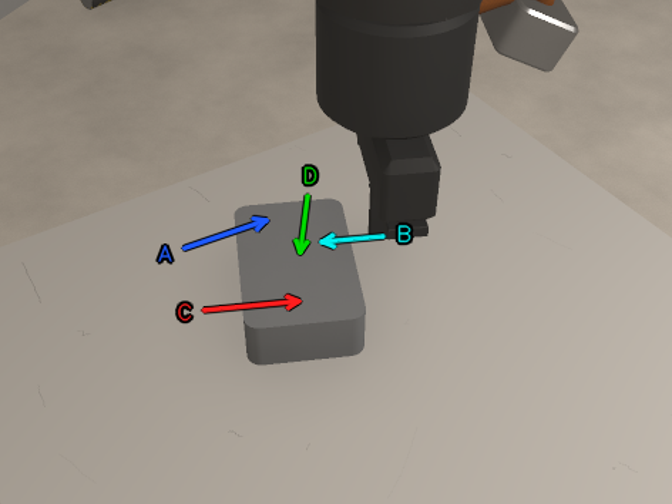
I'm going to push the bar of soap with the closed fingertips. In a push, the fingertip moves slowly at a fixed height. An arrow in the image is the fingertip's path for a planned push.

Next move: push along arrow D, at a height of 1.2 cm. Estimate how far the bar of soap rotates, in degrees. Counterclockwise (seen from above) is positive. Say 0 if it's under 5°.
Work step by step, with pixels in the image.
The push goes from (307, 195) to (300, 252).
In the image, it goes mostly down.
The center of mass is at (296, 277).
The push's line passes through the center of mass.
Pushing down, through the center of mass, slides it with almost no turn.
Answer: 0
